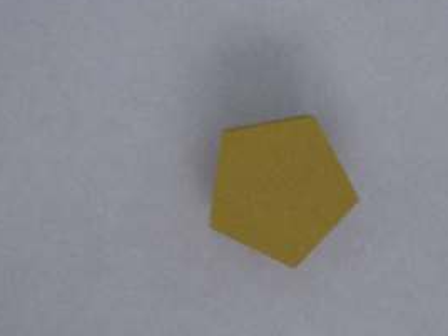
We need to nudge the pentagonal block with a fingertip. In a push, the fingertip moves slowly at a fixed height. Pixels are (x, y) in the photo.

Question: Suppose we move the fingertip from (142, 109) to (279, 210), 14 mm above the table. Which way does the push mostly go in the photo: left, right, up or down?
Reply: right

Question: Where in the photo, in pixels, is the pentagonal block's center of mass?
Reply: (277, 183)

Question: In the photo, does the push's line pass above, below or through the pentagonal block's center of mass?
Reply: Below it

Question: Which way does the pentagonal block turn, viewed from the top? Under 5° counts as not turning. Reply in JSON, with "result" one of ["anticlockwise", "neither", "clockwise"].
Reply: {"result": "anticlockwise"}
